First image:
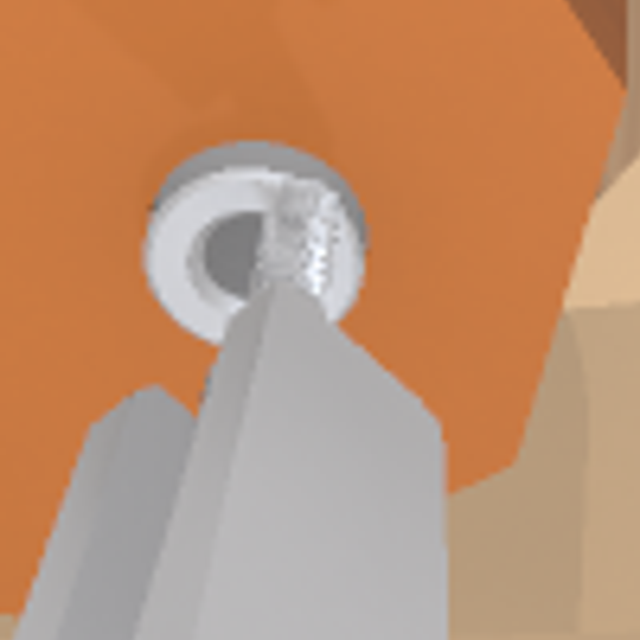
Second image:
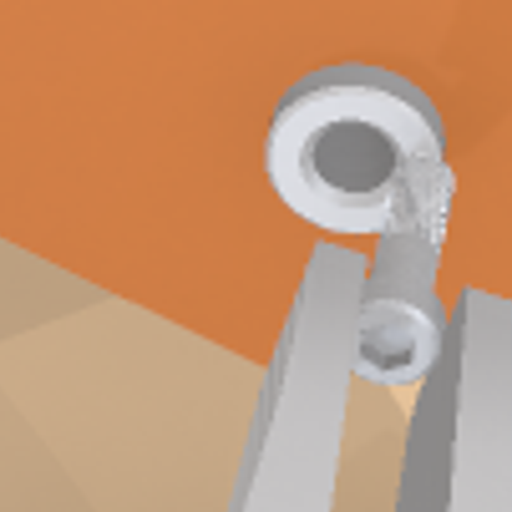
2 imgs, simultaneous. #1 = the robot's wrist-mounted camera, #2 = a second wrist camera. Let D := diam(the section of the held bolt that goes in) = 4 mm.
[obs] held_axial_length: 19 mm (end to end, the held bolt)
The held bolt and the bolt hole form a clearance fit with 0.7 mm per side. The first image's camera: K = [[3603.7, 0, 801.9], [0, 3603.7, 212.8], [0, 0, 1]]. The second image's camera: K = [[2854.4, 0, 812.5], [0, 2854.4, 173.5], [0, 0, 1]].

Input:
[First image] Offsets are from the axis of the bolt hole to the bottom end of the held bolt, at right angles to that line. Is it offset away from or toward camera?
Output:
Toward
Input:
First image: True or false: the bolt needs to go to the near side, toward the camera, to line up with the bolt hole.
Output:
False
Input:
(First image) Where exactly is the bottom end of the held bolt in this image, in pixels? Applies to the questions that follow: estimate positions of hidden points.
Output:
[306, 209]
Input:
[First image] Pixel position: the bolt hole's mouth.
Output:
[253, 266]
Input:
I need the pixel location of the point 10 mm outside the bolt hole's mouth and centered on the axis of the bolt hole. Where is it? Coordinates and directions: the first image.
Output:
[234, 376]
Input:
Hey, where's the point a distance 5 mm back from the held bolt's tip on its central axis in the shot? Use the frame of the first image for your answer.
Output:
[295, 264]
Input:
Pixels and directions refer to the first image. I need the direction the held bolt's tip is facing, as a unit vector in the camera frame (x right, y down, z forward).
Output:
[-0.01, -0.55, 0.83]
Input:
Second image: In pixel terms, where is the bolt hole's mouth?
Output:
[352, 164]
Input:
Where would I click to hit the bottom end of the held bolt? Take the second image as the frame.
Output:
[424, 179]
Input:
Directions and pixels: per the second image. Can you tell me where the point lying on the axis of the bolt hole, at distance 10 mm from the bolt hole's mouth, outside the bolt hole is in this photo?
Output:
[336, 250]
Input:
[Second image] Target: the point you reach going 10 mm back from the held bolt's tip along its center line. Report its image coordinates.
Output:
[406, 263]
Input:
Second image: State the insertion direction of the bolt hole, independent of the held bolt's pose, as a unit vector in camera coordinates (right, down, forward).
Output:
[-0.04, -0.53, 0.85]
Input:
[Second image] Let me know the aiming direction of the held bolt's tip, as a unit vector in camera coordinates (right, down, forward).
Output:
[0.00, -0.52, 0.85]
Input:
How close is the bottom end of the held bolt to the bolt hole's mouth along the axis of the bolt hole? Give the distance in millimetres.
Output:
0.2 mm
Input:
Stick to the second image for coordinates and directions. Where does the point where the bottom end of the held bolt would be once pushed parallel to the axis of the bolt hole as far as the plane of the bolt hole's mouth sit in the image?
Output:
[424, 177]
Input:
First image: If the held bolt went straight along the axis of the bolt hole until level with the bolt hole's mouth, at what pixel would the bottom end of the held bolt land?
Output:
[306, 207]
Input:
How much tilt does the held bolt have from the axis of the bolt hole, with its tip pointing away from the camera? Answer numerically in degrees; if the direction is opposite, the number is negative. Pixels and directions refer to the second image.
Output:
0
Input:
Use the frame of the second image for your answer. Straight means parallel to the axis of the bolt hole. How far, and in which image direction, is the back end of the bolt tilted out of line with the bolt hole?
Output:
2° to the left
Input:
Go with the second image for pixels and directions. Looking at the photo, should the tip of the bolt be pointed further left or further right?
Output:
It should be pointed further left.
